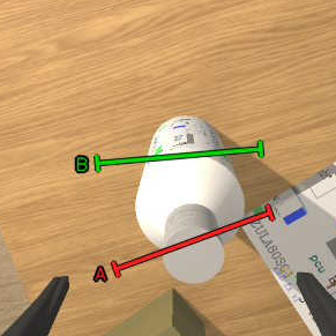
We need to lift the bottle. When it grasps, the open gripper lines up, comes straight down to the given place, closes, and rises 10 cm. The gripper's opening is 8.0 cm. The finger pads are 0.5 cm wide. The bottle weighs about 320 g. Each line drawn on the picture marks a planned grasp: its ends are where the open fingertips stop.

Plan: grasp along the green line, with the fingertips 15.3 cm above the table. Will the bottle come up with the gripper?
No
